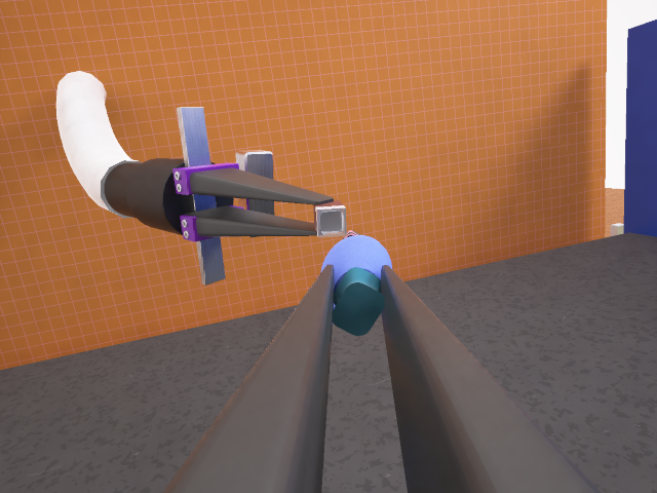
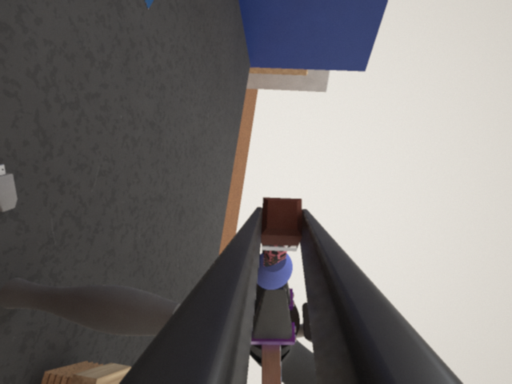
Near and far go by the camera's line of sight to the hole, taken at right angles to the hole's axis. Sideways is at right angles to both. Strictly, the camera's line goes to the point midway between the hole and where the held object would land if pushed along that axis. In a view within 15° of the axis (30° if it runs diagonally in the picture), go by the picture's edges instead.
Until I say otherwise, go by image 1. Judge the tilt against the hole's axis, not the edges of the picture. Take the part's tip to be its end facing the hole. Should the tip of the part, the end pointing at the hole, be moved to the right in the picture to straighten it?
No

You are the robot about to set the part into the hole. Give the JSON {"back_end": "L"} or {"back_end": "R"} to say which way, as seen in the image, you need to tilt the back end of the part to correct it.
{"back_end": "R"}

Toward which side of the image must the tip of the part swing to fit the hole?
Left

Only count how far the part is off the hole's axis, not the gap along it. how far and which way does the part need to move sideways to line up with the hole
3 mm left

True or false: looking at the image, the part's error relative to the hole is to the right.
True

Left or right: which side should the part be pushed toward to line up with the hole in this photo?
left

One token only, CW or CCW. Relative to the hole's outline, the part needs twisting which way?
CCW

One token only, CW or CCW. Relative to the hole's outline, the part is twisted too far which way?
CW

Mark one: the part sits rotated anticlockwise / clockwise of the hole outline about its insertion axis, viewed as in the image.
clockwise

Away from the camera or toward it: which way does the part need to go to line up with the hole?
toward

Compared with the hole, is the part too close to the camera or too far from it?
Too far

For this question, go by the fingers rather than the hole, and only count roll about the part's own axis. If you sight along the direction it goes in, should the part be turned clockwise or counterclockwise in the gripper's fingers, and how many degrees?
Counterclockwise, 28.7 degrees

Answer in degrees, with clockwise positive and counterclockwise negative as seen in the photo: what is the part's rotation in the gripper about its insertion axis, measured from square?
+28.7°

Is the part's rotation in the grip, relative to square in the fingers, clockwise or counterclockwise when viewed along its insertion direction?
Clockwise
